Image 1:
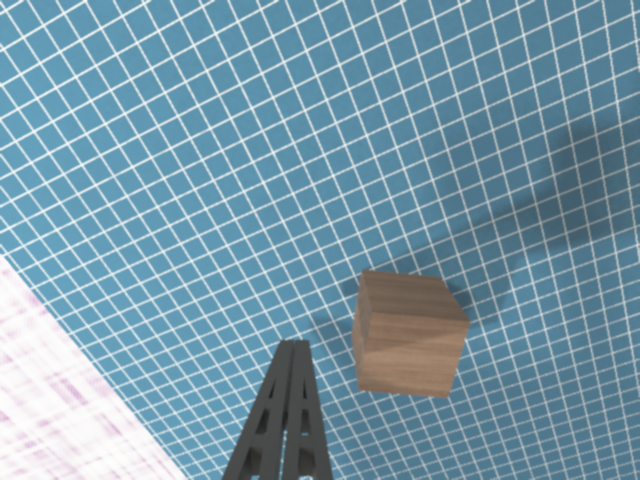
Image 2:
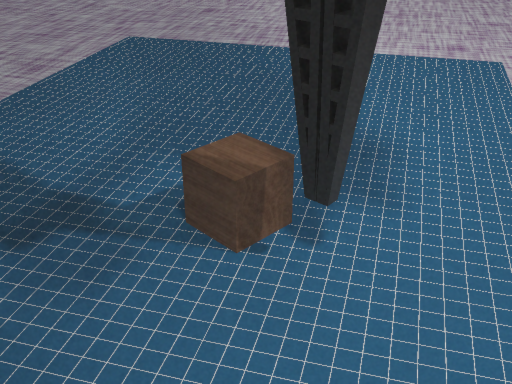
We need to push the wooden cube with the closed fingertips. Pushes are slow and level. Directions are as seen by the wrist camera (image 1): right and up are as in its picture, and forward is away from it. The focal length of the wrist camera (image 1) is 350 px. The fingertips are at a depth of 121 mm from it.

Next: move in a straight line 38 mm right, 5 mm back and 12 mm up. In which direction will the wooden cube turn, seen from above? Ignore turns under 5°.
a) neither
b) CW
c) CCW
b

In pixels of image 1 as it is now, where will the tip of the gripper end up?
(410, 315)

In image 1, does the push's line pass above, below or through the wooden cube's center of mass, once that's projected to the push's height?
Above it
